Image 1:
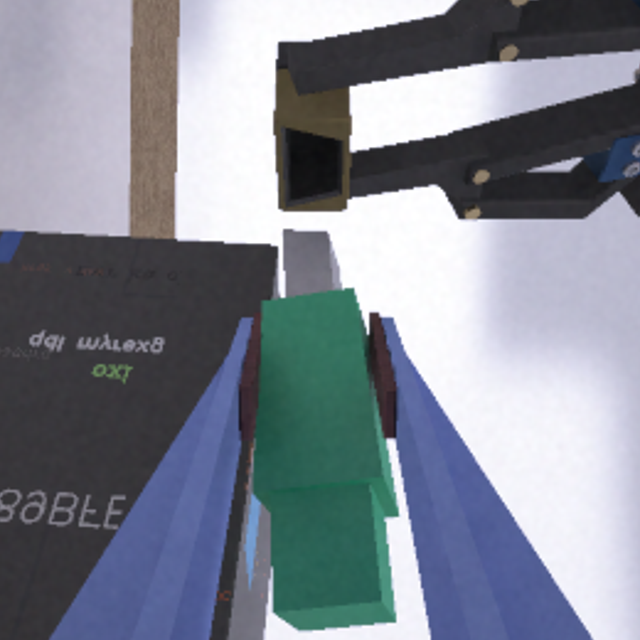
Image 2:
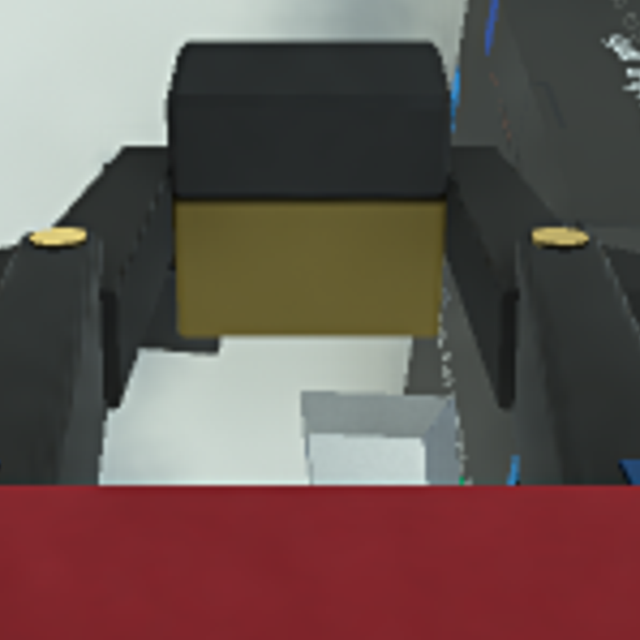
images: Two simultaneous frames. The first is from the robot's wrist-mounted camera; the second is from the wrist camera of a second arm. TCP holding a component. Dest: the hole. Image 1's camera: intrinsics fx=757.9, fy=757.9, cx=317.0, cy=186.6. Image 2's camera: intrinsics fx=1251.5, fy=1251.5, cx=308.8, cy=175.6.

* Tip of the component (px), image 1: (313, 250)
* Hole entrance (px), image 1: (313, 169)
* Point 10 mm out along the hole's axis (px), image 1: (313, 201)
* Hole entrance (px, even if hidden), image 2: (309, 298)
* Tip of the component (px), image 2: (370, 414)
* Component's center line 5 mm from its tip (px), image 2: (373, 445)
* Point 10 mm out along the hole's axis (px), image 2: (309, 364)
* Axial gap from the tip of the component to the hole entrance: 17.8 mm
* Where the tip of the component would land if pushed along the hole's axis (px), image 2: (374, 297)
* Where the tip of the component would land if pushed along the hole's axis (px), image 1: (313, 192)
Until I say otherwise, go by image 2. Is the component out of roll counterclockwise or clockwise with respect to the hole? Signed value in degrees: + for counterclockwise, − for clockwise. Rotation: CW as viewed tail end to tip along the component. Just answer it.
11
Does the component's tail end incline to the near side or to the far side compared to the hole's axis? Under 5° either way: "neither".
neither
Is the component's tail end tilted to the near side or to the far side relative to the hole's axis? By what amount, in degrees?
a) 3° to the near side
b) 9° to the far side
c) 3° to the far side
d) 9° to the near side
a
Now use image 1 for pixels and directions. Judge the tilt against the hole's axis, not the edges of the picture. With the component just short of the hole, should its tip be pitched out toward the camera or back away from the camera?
Back away from the camera
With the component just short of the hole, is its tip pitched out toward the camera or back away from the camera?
Out toward the camera
